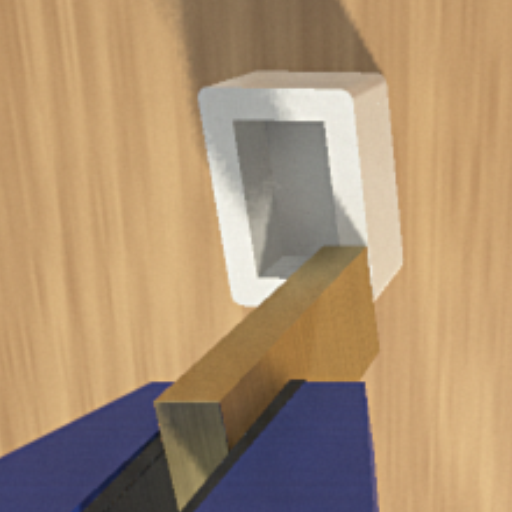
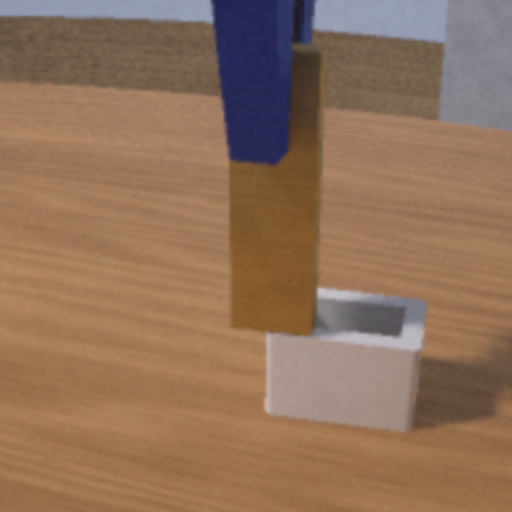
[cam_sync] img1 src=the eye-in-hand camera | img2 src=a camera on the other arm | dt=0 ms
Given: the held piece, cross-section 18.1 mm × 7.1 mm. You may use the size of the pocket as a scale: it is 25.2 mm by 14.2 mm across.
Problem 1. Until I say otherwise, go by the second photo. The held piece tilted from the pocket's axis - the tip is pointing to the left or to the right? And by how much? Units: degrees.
0°
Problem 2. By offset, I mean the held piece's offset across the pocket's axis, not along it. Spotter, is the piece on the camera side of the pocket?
Yes
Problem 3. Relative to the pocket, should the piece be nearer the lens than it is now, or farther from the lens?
Farther
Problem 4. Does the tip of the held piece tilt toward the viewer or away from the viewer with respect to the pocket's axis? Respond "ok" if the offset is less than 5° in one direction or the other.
ok
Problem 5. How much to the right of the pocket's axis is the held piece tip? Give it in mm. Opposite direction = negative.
-17
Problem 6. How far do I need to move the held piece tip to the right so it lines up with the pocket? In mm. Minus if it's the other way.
17
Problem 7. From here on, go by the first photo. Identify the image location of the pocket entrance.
(289, 202)
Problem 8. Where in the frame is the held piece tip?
(352, 299)
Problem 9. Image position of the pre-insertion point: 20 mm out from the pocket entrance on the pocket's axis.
(244, 234)
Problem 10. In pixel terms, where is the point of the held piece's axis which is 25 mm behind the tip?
(306, 353)
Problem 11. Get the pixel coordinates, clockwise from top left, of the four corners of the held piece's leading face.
(323, 245), (367, 245), (380, 350), (338, 350)
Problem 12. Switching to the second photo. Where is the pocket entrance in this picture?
(349, 315)
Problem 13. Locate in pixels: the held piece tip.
(274, 324)
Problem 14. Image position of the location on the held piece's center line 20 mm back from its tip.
(275, 244)
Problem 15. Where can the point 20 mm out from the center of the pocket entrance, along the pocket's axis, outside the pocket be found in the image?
(353, 236)
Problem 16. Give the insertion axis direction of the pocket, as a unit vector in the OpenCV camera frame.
[-0.03, 0.85, 0.52]
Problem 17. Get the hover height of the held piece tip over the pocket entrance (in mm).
0
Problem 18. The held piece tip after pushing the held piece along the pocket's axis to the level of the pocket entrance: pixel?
(274, 325)
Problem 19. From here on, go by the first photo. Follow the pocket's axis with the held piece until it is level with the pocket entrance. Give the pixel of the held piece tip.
(352, 299)
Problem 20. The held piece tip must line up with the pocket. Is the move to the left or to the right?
Left
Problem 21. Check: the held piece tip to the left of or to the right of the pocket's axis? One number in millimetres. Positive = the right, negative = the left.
8
